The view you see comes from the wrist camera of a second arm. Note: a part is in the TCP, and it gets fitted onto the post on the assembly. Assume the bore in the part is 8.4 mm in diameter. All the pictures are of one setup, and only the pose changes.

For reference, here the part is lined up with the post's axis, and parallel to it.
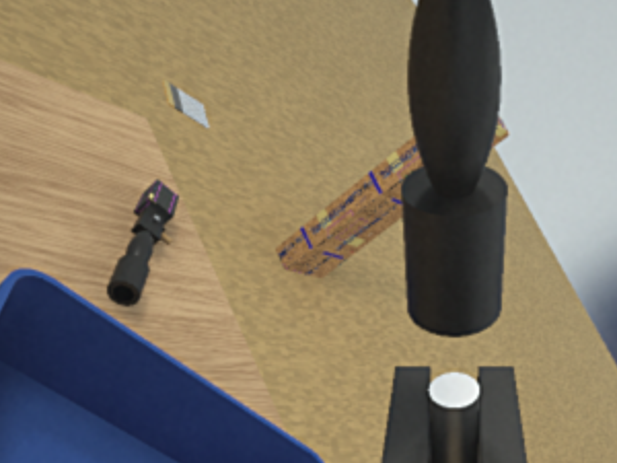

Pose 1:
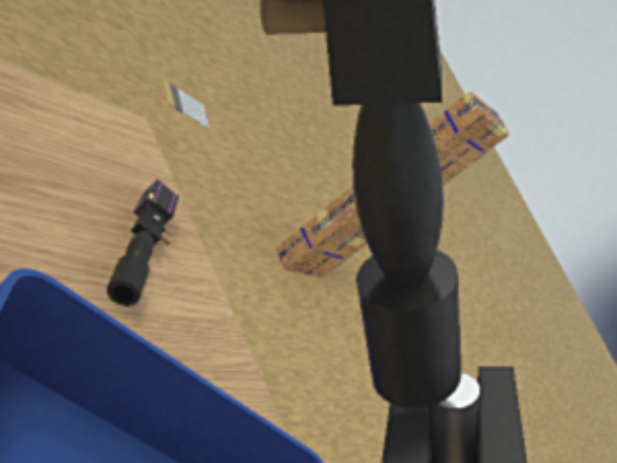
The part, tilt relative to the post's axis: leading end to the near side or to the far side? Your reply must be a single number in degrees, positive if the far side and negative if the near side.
3
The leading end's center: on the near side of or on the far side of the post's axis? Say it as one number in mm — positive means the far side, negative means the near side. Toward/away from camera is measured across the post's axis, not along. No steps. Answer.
-3

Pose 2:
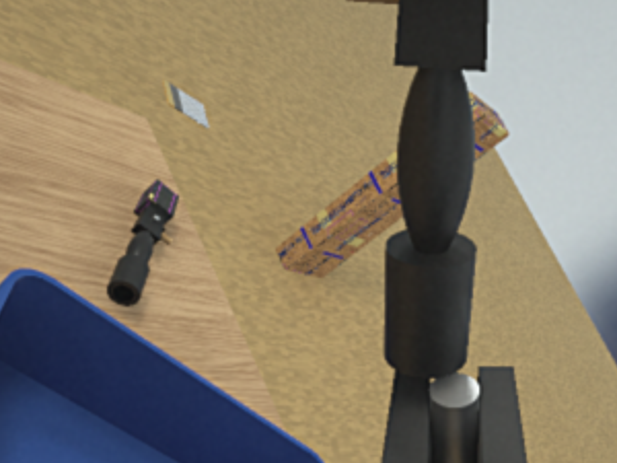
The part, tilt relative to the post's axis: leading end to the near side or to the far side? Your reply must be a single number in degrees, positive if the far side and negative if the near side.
-9
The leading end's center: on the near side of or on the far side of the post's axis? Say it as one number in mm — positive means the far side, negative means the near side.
6

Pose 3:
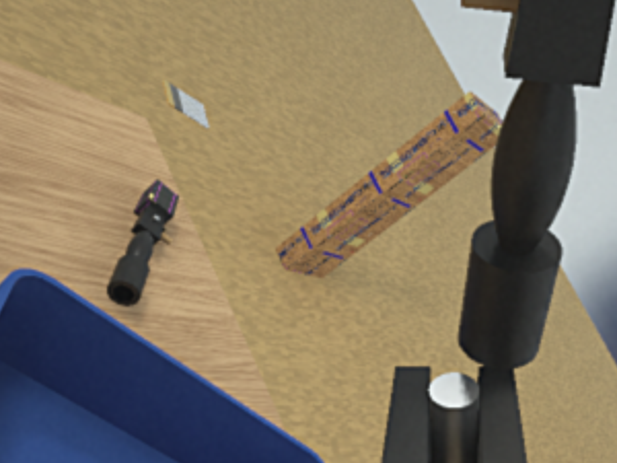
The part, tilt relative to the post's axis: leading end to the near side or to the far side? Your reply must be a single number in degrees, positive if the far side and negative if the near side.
1
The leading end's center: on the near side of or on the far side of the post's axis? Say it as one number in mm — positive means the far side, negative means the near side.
9

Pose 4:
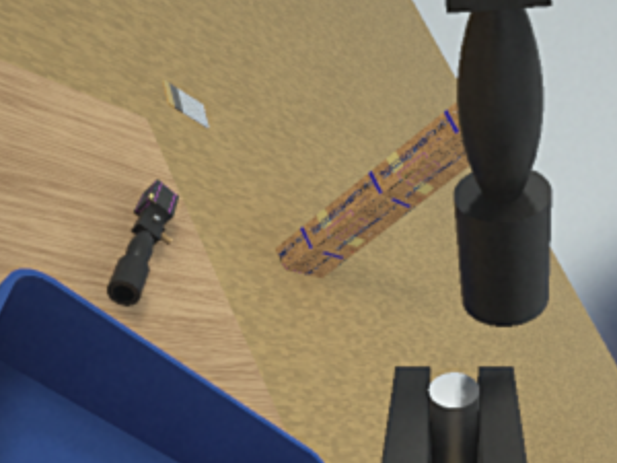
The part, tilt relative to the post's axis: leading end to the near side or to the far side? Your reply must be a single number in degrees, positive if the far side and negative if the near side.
4
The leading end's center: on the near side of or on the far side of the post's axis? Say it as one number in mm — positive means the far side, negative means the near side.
9

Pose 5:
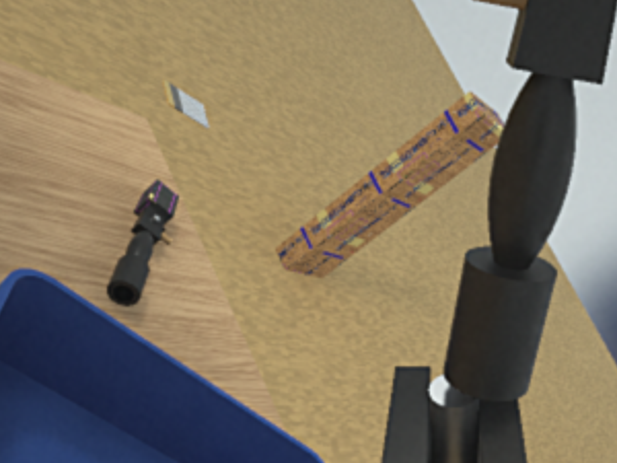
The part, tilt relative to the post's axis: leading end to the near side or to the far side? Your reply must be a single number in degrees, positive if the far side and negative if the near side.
-16
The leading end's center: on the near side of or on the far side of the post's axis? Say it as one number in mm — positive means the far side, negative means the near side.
-1
